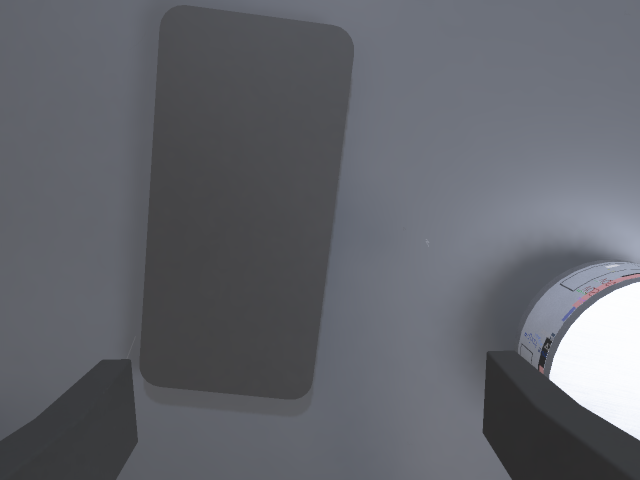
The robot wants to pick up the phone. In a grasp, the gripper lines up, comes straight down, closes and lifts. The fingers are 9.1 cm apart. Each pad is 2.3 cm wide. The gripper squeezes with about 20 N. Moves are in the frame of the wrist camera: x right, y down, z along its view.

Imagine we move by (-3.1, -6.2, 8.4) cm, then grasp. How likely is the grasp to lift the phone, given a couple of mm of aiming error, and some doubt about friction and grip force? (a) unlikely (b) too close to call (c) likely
b

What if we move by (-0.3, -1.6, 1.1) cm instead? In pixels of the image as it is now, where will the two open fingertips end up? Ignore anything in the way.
(137, 331) and (460, 324)

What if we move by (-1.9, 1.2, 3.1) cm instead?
(109, 408) and (393, 401)
